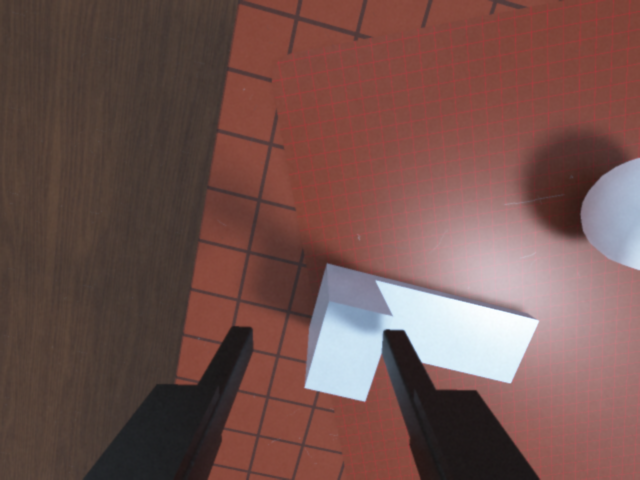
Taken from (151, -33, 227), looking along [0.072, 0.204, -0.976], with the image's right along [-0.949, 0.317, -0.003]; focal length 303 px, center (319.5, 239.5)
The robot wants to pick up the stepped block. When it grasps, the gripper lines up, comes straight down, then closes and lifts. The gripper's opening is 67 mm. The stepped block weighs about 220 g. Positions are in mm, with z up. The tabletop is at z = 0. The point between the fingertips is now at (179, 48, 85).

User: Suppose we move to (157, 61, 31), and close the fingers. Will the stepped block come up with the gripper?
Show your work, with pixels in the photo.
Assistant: Open fingertips: (306, 304) and (402, 306)
Their height above the table: 31 mm
Way in: clear.
The fingers overlap it by 40 mm from their tips.
Width at the pads: 41 mm
Once gripped, the pads press on it about 15° from head-on.
Weight: about 220 g
Center of mass: (384, 325), 34 mm horizontally from the middle of where it's gripped
The pads can hold that.
Answer: Yes

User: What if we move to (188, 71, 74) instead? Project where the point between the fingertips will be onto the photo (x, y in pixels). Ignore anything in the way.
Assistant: (316, 368)

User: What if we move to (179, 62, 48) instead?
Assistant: (325, 329)

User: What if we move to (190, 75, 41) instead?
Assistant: (315, 344)

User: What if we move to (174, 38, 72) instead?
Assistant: (321, 309)
